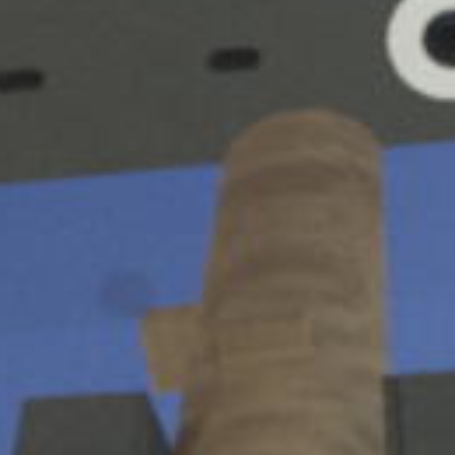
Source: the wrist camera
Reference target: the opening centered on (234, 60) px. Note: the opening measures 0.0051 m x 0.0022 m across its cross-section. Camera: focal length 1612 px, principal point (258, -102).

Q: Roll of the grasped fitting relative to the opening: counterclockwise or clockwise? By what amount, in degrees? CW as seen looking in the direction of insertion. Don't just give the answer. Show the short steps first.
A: Across its tip, its midline runs from (282, 120) to (330, 113)
Matched to the opening, that would run from (281, 118) to (330, 114)
So it's rolled about 4° counterclockwise
Answer: counterclockwise, 4°

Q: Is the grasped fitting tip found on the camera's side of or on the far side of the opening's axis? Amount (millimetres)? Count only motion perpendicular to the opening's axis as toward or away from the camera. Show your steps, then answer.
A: Tip at (306, 116), opening at (234, 60)
Gap along the axis ≈ 5.8 mm
Pushed straight in, it lands at (305, 90)
Its miss has a component of 28.0 px away from the camera
Scale that way ≈ 9.89 px/mm
Offset = 28.0 / 9.89 = 2.8 mm
Answer: far side, 2.8 mm

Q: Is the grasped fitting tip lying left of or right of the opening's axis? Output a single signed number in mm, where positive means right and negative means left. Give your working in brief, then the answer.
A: Tip at (306, 116), opening at (234, 60)
Gap along the axis ≈ 5.8 mm
Pushed straight in, it lands at (305, 90)
Its miss has a component of 72.3 px right
Scale that way ≈ 10.69 px/mm
Offset = 72.3 / 10.69 = 6.8 mm
Answer: 6.8

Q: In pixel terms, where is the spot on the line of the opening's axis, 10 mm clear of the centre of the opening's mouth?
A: (230, 104)

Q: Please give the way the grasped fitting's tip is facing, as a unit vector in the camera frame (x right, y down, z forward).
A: [0.06, -0.30, 0.95]

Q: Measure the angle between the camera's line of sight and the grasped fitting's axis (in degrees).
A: 25°

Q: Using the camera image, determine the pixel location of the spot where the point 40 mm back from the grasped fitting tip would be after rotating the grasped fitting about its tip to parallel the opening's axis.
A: (311, 368)
